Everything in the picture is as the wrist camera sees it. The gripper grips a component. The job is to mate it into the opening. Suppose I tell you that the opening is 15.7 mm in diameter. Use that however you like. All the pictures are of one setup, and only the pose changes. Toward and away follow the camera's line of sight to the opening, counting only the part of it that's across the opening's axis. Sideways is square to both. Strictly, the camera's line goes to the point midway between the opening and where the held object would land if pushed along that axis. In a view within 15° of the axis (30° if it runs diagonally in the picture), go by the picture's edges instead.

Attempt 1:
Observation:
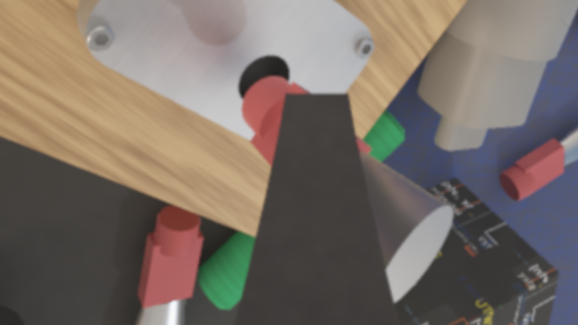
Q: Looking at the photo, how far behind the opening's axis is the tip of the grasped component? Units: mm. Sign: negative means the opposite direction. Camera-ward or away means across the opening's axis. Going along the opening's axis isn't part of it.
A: -4.2
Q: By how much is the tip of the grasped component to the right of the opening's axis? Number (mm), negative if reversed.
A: -3.2
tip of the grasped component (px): [266, 101]
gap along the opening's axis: 11.6 mm

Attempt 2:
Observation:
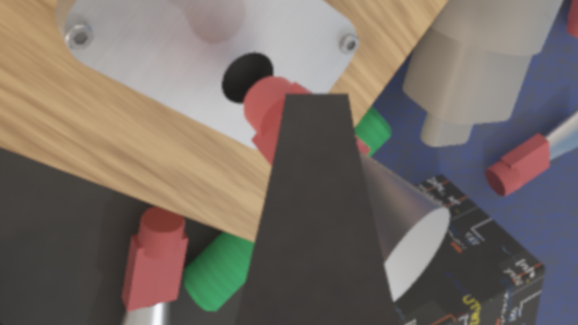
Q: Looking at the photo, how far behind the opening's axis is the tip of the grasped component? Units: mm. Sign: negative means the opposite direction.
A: 0.0
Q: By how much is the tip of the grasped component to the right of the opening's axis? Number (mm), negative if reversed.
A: 0.0
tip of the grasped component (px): [268, 100]
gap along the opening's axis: 12.0 mm

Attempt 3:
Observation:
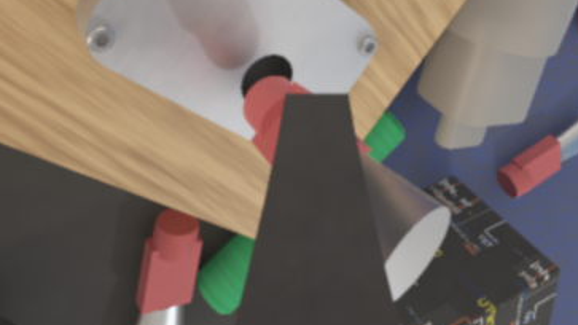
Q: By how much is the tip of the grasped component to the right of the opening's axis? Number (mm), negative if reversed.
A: -3.4
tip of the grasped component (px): [267, 100]
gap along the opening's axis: 8.2 mm

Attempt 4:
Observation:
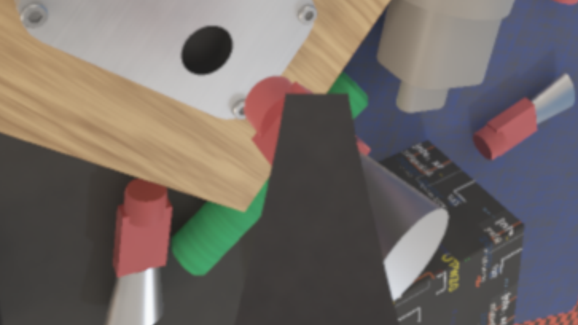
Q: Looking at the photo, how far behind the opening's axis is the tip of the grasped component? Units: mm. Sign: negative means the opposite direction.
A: 5.7
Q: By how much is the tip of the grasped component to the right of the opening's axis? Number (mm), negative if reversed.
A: 3.9
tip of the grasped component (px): [269, 100]
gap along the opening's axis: 26.4 mm

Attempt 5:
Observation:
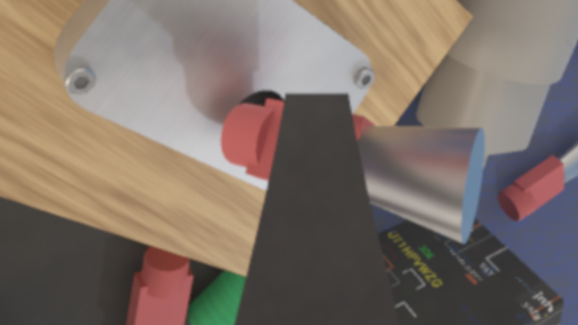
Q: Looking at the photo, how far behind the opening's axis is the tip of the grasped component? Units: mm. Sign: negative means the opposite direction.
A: -3.9
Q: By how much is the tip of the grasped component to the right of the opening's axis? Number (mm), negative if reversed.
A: -6.4
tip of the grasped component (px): [238, 133]
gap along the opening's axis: 3.8 mm
